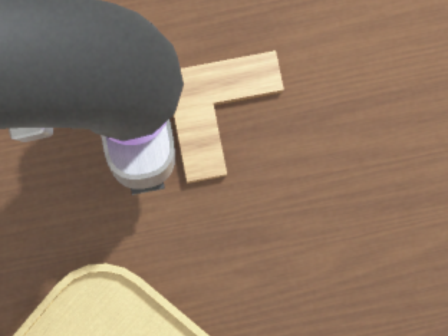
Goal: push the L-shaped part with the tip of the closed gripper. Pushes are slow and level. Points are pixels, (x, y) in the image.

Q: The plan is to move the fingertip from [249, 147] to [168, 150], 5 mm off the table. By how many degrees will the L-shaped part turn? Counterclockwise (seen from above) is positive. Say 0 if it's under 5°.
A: -45
